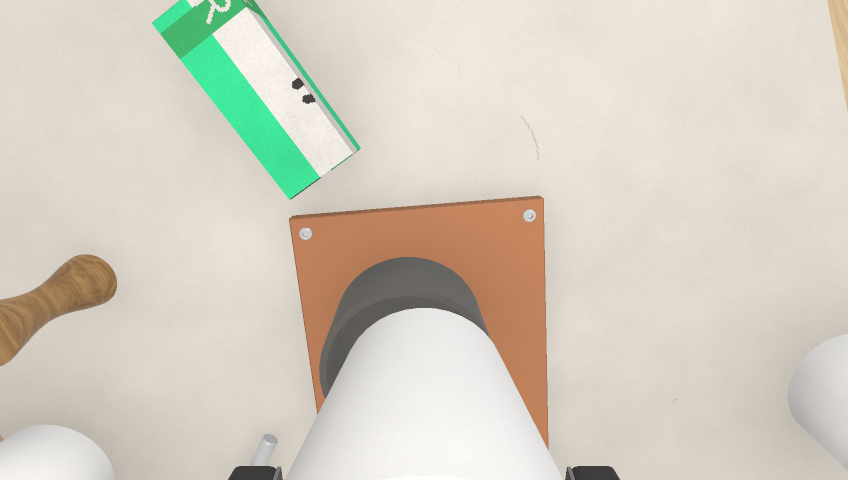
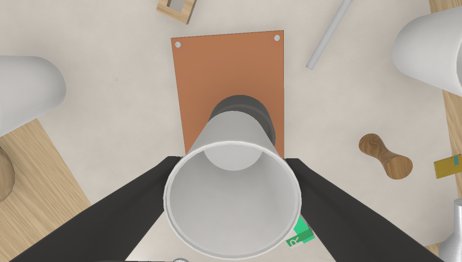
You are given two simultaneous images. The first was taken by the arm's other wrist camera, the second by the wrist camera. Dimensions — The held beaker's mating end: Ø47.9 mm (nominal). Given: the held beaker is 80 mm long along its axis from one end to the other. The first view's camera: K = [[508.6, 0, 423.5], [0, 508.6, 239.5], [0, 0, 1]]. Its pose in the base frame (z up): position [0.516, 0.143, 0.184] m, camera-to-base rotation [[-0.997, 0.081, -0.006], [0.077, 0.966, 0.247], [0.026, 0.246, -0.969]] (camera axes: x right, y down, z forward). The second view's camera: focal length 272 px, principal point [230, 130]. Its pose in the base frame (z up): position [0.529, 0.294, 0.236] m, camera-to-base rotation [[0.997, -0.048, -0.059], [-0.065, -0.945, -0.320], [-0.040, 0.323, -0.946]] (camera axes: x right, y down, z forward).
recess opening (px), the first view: [408, 373]
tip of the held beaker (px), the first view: [424, 383]
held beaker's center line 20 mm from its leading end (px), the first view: [424, 423]
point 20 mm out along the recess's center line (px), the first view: [408, 410]
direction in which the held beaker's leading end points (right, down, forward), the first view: [0.00, -0.25, 0.97]
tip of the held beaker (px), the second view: [233, 142]
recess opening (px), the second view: [239, 139]
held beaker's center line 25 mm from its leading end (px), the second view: [233, 156]
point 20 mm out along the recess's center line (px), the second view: [239, 149]
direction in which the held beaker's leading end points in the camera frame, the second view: [0.01, -0.32, 0.95]
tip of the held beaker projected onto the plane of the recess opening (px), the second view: [233, 139]
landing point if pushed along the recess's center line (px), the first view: [423, 372]
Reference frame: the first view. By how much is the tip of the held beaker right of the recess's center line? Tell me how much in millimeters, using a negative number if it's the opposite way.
4.7
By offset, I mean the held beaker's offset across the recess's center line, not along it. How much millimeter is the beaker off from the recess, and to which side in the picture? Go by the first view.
4.7 mm to the right
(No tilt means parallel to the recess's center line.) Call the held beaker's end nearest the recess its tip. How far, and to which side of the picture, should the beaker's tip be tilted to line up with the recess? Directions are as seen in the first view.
2° to the left
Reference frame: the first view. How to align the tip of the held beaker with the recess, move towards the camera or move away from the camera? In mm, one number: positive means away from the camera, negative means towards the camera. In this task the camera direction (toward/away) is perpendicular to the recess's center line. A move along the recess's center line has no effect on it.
0.0
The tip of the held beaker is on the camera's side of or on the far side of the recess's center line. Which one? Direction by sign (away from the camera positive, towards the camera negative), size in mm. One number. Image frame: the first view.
0.0
